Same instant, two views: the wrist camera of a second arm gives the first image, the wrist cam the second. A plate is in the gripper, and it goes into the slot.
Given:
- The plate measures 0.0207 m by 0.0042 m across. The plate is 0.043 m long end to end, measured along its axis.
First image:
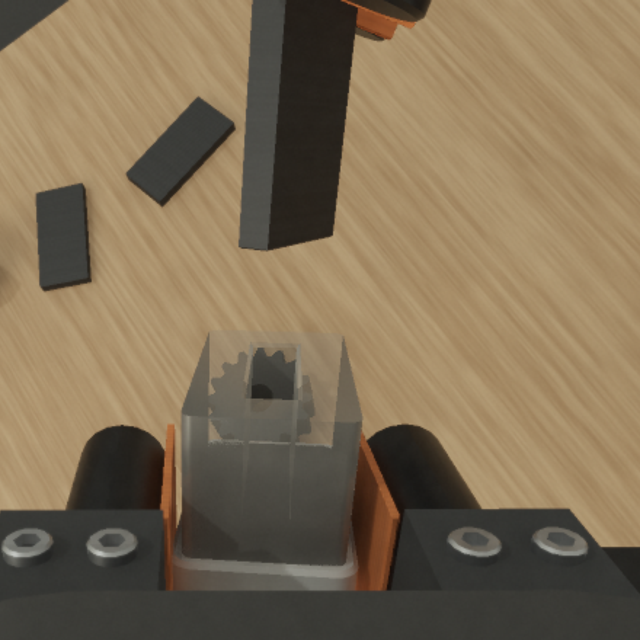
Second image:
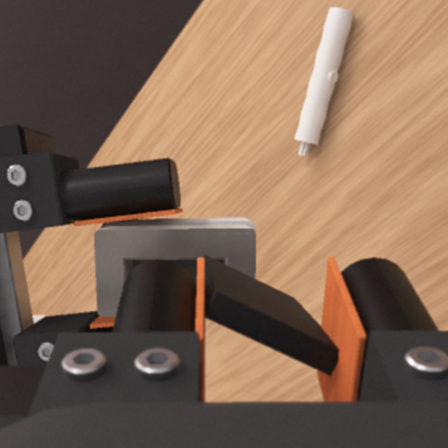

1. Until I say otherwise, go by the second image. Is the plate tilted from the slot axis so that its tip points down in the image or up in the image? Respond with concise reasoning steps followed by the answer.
Tip at (245, 285)
30 mm back along its center line: (263, 315)
If it were straight, that would be at (258, 310)
The difference has a component of 4.9 px down in the image
At about 6.05 px/mm, that's 4.9 / 6.05 = 0.8 mm
Its back end leans asin(0.8 / 30) = 2° that way, so its tip points up in the image
=> Up

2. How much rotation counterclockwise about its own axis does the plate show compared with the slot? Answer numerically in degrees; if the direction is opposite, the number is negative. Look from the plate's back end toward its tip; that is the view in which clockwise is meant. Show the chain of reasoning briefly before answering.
Across its tip, its midline runs from (241, 294) to (250, 276)
Matched to the slot, that would run from (245, 295) to (245, 275)
So it's rolled about 26° clockwise
=> -26

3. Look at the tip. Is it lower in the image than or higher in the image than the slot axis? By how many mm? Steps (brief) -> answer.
Tip at (245, 285), slot at (175, 273)
Gap along the axis ≈ 13.2 mm
Pushed straight in, it lands at (241, 277)
Its miss has a component of 4.2 px down in the image
Scale that way ≈ 4.38 px/mm
Offset = 4.2 / 4.38 = 1.0 mm
=> Lower, 1.0 mm

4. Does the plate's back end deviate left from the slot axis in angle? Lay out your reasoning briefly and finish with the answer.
Tip at (245, 285)
30 mm back along its center line: (263, 315)
If it were straight, that would be at (258, 310)
The difference has a component of 5.0 px right
At about 6.15 px/mm, that's 5.0 / 6.15 = 0.8 mm
Its back end leans asin(0.8 / 30) = 2° that way, so its tip points left
=> No

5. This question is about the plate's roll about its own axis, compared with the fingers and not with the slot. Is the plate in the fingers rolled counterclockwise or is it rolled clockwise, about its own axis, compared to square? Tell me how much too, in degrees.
Clockwise, 26°

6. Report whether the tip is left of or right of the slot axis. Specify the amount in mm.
Right, 15.1 mm

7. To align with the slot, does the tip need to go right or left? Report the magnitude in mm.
Left, 15.1 mm

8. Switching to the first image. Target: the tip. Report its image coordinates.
(288, 242)

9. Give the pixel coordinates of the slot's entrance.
(273, 368)

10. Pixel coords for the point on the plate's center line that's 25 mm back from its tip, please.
(307, 26)

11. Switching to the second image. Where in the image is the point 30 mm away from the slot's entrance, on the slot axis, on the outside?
(169, 292)

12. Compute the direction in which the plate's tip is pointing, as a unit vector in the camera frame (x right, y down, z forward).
[-0.02, -0.25, 0.97]

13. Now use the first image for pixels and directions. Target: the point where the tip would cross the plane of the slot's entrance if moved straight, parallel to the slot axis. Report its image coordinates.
(283, 337)

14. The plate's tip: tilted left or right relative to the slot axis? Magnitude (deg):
Left, 2°

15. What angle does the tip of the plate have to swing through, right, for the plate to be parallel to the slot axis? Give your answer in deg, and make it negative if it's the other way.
2
